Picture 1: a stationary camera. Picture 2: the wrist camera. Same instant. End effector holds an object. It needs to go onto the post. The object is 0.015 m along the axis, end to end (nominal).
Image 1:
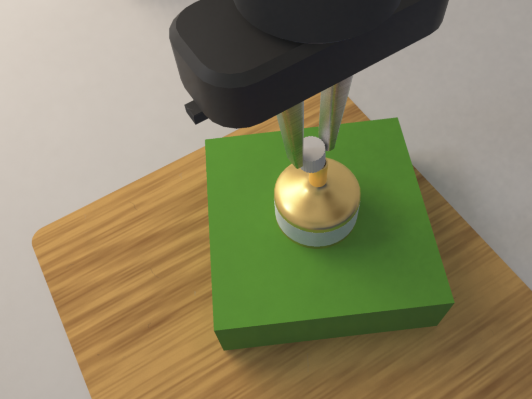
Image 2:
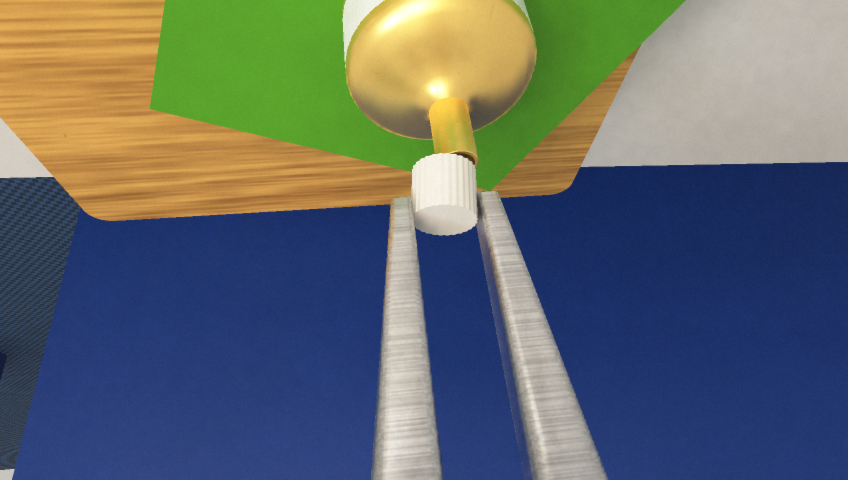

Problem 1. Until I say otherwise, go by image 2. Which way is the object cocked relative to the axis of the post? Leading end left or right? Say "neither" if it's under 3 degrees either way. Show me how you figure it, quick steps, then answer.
Leading end at (443, 171)
10 mm back along its center line: (444, 203)
If it were straight, that would be at (448, 201)
The difference has a component of 4.8 px left
At about 3.78 px/mm, that's 4.8 / 3.78 = 1.3 mm
Its rear end leans asin(1.3 / 10) = 7° that way, so its leading end points right
=> Right
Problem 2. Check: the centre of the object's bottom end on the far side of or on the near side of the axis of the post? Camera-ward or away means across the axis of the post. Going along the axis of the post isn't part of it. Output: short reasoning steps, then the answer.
Image 2: leading end at (443, 171), post at (457, 164)
Image 1: leading end at (311, 160), post at (318, 162)
Let g be the gap along the axis, d the offset away from image 2's camera, and s the offset to the right in image 2
s ≈ -4.1 mm
In image 2 it looks 1.2 mm out along the axis: 0.8 g + 0.6 d + 0.01 s = 1.2
In image 1 it looks 0.7 mm out along the axis: 0.58 g - 0.54 d + 0.61 s = 0.7
Solving: g = 3.3 mm, d = -2.4 mm
=> Near side
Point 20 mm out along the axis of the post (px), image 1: (319, 142)
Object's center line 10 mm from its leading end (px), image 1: (310, 152)
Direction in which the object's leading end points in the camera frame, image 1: [0.12, 0.40, 0.91]
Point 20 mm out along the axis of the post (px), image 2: (468, 225)
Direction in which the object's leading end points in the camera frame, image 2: [0.01, -0.90, 0.44]
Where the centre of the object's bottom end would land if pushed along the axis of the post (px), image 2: (442, 161)
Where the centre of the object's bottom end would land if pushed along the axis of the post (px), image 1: (311, 163)
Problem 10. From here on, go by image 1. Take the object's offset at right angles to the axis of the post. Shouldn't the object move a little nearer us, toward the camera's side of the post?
No
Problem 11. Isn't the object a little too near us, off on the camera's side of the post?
Yes
